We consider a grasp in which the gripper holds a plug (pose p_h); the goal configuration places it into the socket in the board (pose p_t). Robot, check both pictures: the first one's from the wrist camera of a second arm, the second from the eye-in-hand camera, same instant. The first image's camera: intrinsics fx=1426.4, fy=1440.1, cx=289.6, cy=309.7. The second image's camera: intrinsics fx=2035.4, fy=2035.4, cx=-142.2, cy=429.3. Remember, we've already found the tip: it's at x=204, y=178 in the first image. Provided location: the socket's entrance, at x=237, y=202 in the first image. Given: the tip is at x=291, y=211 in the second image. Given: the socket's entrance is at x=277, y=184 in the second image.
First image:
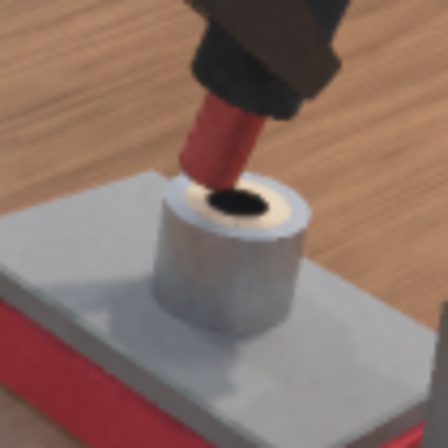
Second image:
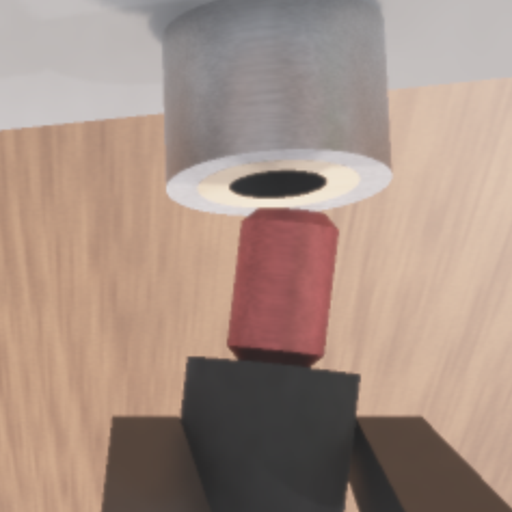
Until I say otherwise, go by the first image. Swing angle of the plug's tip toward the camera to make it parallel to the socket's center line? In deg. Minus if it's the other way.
-1

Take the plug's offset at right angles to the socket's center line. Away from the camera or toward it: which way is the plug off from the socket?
toward

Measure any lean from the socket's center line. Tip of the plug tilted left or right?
Left
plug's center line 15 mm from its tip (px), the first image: x=247, y=81
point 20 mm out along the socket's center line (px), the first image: x=261, y=68
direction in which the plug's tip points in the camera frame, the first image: [-0.40, 0.80, 0.45]
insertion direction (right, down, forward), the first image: [-0.17, 0.85, 0.50]
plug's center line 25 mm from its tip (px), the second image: x=259, y=486
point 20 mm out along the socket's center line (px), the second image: x=286, y=393
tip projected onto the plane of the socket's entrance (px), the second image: x=289, y=163
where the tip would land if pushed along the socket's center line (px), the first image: x=199, y=207
